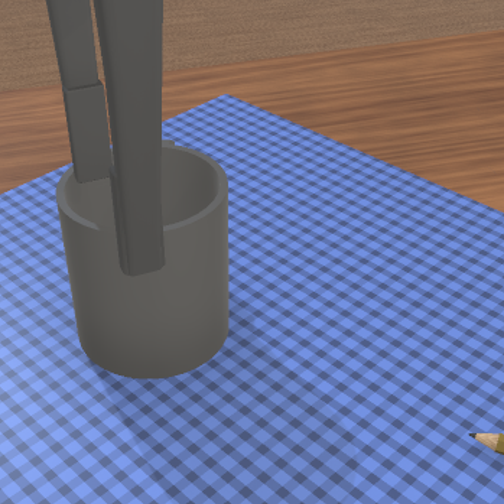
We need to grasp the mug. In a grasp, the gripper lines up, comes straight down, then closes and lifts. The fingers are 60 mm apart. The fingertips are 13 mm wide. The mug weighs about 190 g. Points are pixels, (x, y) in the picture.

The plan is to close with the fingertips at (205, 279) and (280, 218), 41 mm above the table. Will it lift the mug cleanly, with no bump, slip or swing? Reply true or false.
false
